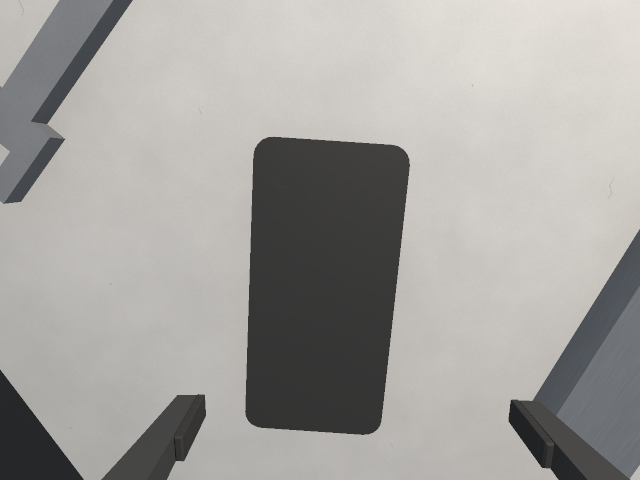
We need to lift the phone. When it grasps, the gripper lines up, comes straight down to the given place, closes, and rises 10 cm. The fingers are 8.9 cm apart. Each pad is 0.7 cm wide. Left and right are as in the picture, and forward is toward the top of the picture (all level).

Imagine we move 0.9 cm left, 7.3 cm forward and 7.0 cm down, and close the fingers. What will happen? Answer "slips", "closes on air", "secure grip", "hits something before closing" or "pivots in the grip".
secure grip

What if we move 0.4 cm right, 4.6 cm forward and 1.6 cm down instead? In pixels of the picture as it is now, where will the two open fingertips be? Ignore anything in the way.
[225, 242] and [511, 245]

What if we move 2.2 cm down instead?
[225, 366] and [478, 370]

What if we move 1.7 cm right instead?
[263, 405] and [567, 410]

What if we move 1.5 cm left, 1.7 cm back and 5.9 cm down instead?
[216, 357] and [410, 360]

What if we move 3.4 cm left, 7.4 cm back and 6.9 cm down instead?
[191, 449] and [364, 452]

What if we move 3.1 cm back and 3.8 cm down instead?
[239, 413] and [456, 417]

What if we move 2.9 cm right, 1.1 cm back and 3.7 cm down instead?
[309, 371] and [534, 374]

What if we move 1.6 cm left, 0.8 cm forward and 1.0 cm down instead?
[165, 361] and [445, 366]
